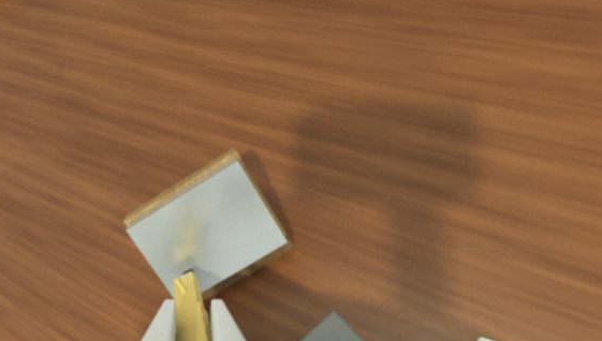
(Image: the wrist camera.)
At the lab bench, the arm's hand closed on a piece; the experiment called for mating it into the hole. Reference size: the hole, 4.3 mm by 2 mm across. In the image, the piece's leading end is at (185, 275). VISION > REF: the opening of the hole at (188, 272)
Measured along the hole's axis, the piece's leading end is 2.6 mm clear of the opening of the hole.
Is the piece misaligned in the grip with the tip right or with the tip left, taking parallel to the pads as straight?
left
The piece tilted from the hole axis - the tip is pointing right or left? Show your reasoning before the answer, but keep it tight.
Tip at (185, 275)
30 mm back along its center line: (190, 310)
If it were straight, that would be at (185, 313)
The difference has a component of 4.3 px right
At about 3.17 px/mm, that's 4.3 / 3.17 = 1.4 mm
Its back end leans asin(1.4 / 30) = 3° that way, so its tip points left
=> left
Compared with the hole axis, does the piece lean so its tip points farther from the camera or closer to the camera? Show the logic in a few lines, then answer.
If it were straight, the piece would be seen about 23° from end-on
It's seen about 21° from end-on
Its back end leans 23 - 21 = 2° closer to the camera, so its tip points farther from the camera
=> farther
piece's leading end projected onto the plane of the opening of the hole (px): (185, 273)
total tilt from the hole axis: 3 degrees
